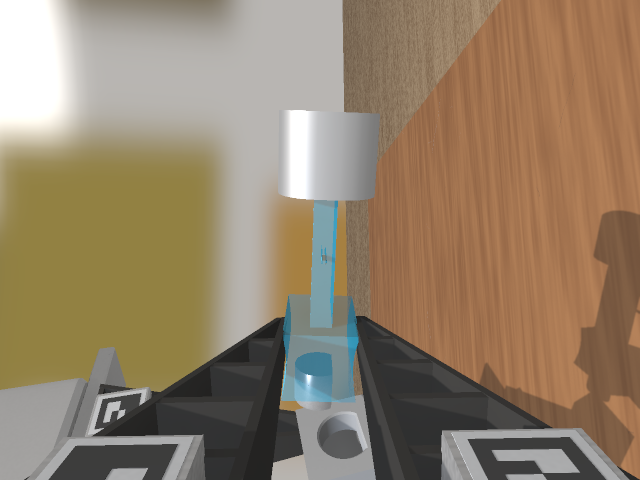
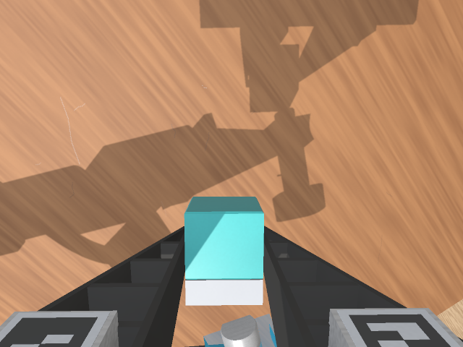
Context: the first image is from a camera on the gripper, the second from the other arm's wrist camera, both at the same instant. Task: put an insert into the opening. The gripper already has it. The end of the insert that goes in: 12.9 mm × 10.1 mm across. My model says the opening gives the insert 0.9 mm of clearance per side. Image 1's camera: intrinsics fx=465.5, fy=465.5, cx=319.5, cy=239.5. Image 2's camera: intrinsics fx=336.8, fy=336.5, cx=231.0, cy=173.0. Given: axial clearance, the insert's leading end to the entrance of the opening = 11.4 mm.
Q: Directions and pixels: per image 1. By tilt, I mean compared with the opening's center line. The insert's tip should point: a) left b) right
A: b

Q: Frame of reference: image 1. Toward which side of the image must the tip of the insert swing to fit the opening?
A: Right

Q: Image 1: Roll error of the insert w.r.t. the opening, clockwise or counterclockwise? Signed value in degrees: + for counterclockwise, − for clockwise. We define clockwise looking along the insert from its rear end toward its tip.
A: -10

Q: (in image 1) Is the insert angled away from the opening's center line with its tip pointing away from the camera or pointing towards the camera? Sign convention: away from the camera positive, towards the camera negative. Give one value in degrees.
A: -14

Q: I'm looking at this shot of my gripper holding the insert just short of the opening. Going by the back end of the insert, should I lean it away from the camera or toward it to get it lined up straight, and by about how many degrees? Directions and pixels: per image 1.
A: Toward the camera, 14°

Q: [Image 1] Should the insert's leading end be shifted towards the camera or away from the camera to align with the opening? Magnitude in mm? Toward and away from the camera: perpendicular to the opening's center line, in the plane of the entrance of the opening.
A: 4.2 mm towards

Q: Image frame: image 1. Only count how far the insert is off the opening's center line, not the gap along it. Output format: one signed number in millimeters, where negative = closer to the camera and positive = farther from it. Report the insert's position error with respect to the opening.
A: 4.2
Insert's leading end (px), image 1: (317, 397)
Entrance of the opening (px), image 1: (344, 433)
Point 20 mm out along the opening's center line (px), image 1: (338, 383)
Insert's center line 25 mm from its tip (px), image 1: (320, 314)
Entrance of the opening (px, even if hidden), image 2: (224, 287)
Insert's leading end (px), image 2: (238, 326)
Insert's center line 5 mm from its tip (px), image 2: (241, 337)
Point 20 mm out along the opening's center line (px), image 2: (224, 339)
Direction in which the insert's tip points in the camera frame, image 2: [-0.21, -0.93, -0.31]
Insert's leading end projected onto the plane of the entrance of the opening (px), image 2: (238, 295)
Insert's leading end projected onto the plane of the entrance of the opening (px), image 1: (321, 424)

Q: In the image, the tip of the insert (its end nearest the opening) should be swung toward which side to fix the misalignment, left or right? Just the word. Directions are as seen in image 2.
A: right

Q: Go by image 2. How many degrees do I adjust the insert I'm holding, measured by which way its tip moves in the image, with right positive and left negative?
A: 12°

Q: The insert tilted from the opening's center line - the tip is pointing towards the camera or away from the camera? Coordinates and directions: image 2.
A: Towards

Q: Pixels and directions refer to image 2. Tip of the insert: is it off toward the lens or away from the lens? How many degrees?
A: Toward the lens, 11°
